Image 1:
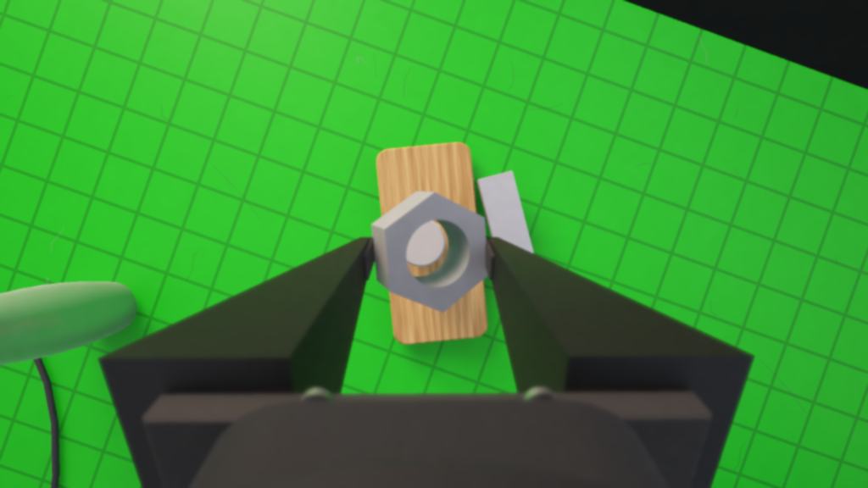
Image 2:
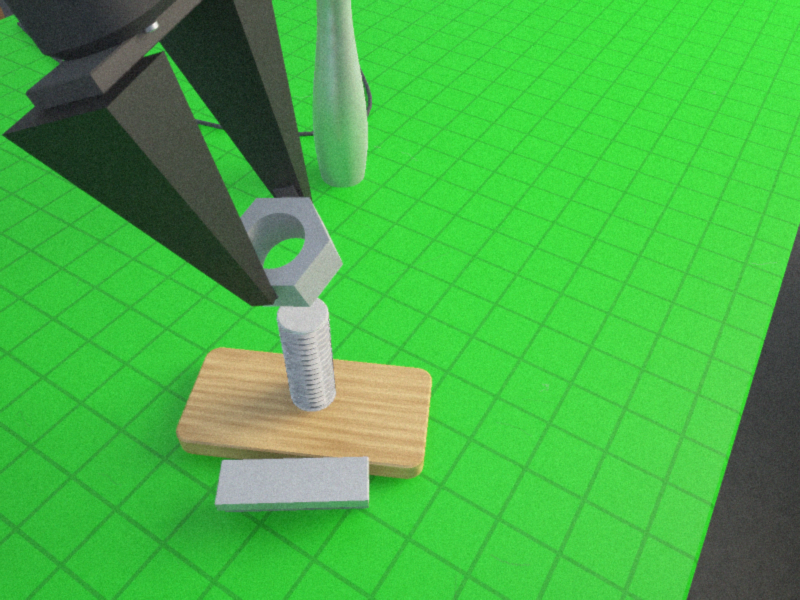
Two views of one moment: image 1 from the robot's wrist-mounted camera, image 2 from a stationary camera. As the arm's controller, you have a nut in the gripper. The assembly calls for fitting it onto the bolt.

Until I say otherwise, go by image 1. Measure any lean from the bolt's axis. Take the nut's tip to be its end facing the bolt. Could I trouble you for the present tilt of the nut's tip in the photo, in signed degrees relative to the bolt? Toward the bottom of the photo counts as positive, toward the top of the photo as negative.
-7°

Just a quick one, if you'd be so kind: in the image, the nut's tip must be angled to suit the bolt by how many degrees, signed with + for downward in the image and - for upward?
+7°

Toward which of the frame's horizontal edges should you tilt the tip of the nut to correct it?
Toward the bottom edge

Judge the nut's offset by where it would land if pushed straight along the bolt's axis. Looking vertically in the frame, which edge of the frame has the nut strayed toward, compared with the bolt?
The bottom edge

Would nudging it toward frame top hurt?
No

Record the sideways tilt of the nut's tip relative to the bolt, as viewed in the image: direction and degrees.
Left, 21°

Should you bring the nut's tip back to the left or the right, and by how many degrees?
The right, 21°
